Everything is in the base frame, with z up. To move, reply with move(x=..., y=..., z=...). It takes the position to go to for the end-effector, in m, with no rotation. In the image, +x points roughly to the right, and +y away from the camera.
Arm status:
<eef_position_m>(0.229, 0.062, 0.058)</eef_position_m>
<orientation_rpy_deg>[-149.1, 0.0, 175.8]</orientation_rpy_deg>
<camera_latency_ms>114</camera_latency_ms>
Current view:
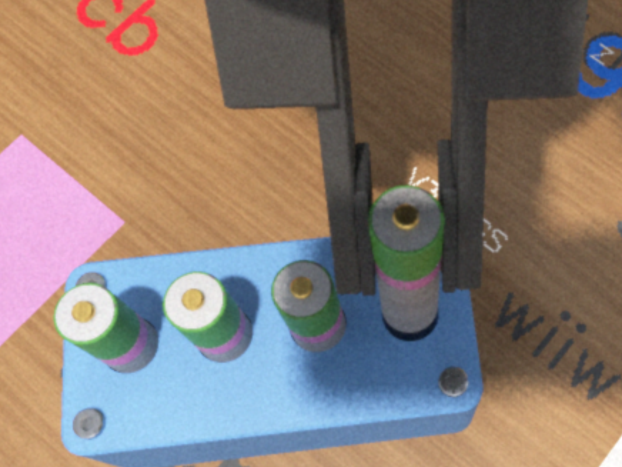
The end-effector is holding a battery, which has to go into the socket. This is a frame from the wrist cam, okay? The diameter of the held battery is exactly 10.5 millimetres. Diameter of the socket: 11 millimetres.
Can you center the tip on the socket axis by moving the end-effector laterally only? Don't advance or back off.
move(x=0.229, y=0.062, z=0.058)

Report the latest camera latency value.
114 ms
